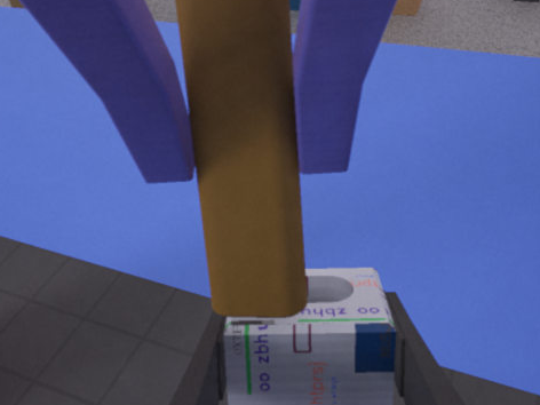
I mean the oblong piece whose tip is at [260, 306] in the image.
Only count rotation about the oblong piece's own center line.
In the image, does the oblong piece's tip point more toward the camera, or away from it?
Away

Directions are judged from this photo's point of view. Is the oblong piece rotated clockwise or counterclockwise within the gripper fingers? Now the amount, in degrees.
Clockwise, 7 degrees
